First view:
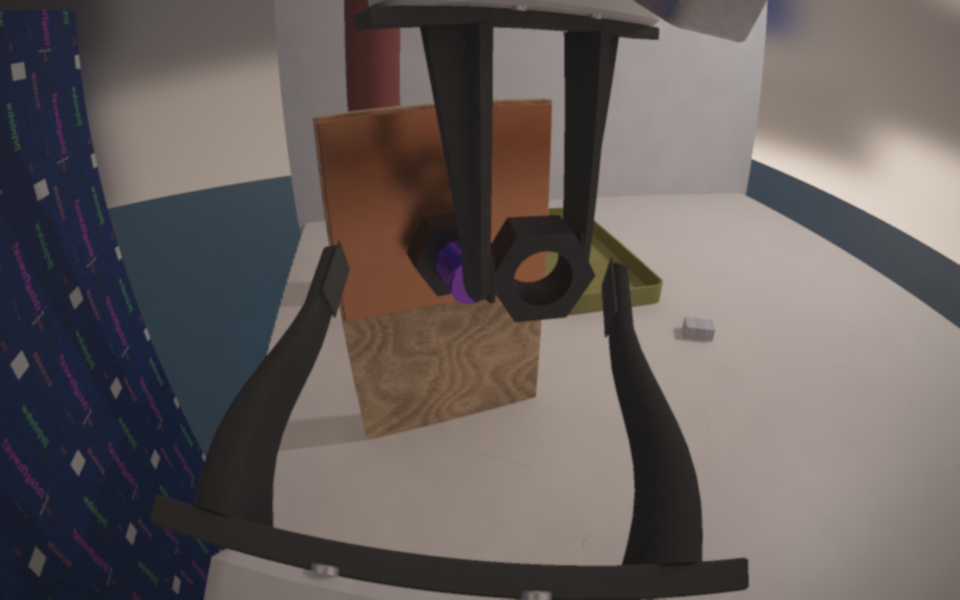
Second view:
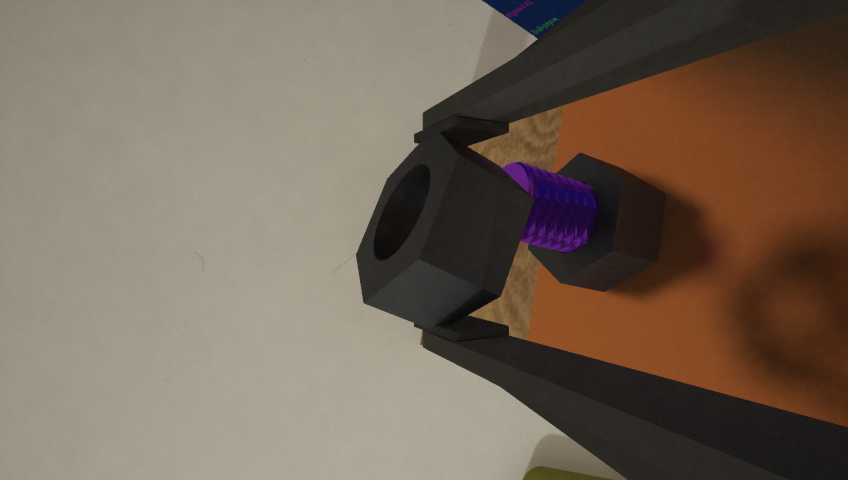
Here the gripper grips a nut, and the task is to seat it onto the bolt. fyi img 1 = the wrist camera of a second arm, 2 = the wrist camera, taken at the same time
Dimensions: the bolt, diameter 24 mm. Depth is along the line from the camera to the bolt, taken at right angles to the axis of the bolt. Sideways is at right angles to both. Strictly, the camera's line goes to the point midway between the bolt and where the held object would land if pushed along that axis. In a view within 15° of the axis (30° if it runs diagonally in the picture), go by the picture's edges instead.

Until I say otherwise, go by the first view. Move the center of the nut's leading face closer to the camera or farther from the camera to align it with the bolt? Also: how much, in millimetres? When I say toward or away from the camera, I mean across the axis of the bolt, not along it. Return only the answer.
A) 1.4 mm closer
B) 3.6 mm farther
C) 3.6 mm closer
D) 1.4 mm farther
B
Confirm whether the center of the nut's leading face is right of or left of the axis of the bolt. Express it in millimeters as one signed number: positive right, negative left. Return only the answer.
27.1
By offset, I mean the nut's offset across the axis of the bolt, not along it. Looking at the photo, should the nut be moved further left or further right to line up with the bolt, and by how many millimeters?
Further left, 27.1 mm
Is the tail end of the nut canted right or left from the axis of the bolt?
left
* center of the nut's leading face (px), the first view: [531, 257]
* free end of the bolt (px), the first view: [473, 283]
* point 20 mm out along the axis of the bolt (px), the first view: [489, 303]
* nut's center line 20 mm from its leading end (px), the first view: [543, 279]
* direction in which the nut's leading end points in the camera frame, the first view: [-0.15, -0.50, 0.85]
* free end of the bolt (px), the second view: [504, 198]
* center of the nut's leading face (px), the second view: [470, 246]
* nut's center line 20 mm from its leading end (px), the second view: [401, 212]
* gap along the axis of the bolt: 21.5 mm
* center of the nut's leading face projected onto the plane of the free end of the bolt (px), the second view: [538, 261]
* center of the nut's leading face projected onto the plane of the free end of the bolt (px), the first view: [511, 239]
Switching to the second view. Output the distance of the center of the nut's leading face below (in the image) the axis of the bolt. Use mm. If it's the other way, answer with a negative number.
15.1
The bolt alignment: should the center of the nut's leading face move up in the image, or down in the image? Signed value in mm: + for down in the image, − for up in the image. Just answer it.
-15.1
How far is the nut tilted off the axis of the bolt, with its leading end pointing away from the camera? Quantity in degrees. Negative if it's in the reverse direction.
-3
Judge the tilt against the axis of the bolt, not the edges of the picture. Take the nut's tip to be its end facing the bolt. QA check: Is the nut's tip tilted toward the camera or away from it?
The tip is tilted 3° toward the camera.
